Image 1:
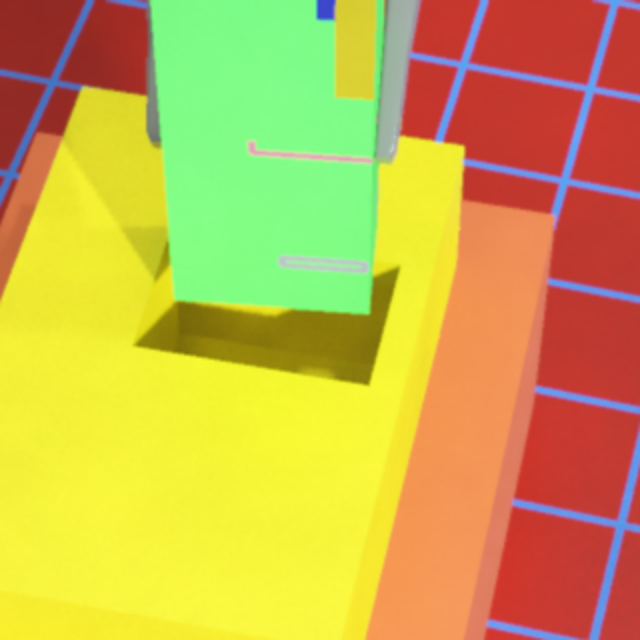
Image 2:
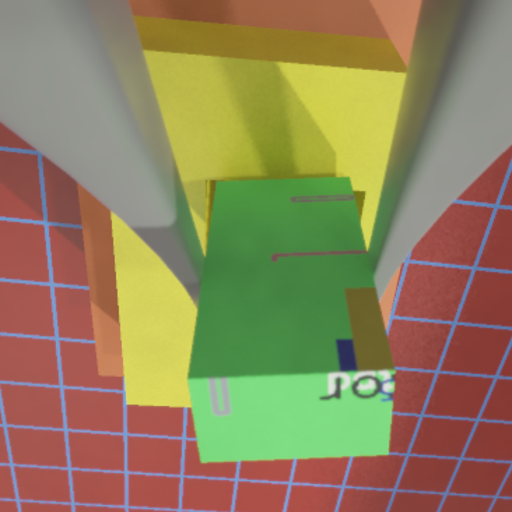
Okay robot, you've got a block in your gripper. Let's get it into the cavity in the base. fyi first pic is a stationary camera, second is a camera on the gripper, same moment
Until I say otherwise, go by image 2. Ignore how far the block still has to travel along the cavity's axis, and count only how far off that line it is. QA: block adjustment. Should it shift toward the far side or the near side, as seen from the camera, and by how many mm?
Far side, 6.9 mm

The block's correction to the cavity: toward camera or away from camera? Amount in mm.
Away from camera, 6.9 mm.

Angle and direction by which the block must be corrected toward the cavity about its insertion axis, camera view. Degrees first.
6.8° clockwise

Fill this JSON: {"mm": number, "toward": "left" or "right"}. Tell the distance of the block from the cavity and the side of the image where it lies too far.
{"mm": 0.8, "toward": "right"}

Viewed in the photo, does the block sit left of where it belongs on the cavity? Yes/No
No

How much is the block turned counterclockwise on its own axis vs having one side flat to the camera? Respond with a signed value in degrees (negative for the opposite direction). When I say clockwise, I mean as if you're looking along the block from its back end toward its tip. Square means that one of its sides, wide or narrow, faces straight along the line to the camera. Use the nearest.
-0.1

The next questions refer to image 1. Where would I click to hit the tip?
x=277, y=263

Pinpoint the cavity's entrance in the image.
x=268, y=305

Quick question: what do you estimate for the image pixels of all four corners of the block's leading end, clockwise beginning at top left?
x=188, y=214, x=377, y=227, x=368, y=314, x=173, y=300

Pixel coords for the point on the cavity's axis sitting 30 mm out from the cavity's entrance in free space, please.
x=264, y=179

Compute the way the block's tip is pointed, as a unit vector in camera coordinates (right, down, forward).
[-0.01, 0.56, 0.83]

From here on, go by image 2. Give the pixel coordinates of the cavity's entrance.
x=282, y=233

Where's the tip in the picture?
x=284, y=214

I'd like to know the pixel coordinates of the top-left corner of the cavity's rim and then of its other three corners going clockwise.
x=205, y=179, x=366, y=191, x=350, y=281, x=204, y=272

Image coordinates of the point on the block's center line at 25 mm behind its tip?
x=286, y=267

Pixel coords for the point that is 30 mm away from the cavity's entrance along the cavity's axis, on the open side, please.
x=284, y=298

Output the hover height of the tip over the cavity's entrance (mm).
2.8

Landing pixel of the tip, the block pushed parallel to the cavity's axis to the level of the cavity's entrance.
x=284, y=209

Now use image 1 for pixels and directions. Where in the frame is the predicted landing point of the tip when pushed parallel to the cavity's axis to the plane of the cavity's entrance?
x=277, y=274

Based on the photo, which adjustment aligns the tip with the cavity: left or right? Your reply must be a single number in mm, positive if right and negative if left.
-1.6

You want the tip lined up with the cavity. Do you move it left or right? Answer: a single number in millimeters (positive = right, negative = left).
-1.6
